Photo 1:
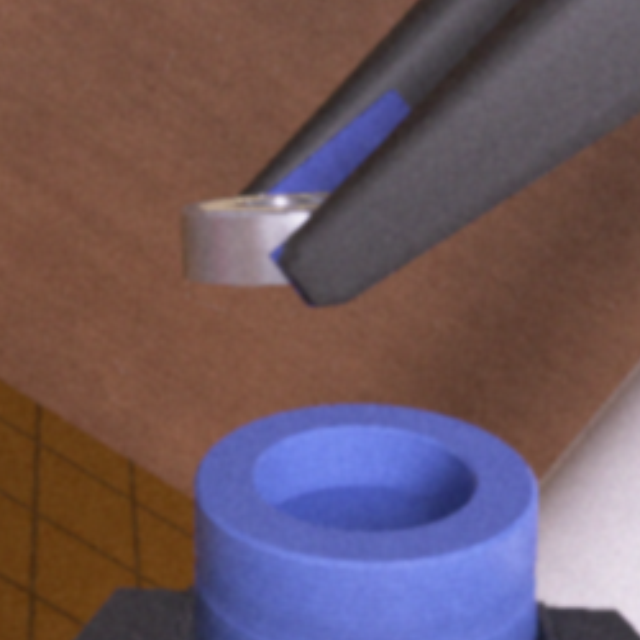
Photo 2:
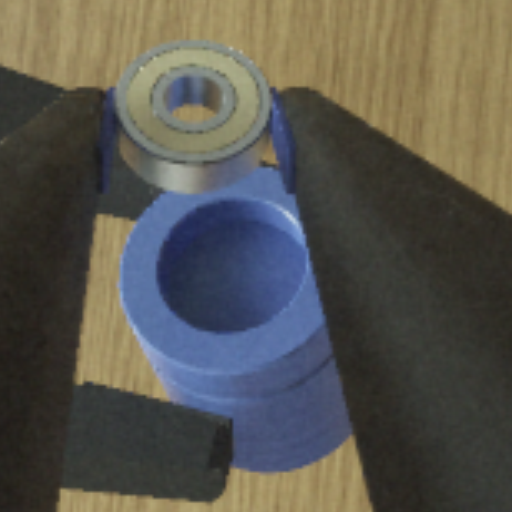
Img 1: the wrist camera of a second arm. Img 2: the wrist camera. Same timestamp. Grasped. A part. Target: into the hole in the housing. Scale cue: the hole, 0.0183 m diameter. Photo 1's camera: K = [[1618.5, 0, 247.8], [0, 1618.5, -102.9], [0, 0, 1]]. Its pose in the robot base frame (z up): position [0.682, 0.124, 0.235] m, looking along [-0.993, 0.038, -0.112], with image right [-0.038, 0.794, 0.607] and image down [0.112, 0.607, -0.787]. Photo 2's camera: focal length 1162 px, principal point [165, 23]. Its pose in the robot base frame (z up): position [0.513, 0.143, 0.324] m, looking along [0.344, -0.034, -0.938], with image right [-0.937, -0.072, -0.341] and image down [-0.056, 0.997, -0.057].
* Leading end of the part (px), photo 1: [290, 269]
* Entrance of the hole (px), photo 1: [364, 475]
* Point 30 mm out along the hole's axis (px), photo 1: [365, 125]
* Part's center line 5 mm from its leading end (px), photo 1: [287, 207]
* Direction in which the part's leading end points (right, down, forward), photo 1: [0.05, 0.99, -0.11]
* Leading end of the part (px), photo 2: [192, 128]
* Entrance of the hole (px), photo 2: [231, 261]
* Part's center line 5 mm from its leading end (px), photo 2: [193, 100]
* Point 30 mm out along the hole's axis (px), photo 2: [176, 112]
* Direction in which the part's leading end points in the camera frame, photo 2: [0.00, 0.67, 0.74]
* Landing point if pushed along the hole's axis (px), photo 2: [224, 216]
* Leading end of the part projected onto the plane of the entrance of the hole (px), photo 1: [291, 488]
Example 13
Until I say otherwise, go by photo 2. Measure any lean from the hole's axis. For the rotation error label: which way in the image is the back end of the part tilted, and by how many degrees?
Right, 13°
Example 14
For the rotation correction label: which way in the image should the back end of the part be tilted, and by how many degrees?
Left, 13°
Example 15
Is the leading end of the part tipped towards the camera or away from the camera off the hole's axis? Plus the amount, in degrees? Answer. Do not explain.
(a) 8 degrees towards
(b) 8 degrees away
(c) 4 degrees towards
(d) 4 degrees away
d
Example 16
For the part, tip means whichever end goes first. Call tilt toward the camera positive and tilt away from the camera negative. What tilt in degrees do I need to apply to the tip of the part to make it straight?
+4°
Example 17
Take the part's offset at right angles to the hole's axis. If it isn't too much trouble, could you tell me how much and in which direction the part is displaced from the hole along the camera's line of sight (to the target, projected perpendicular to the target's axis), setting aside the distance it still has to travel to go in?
6 mm away from the camera
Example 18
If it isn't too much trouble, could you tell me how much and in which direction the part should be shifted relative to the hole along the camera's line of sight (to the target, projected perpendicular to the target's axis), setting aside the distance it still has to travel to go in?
6 mm toward the camera
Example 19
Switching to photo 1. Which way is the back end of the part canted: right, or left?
It's canted left.
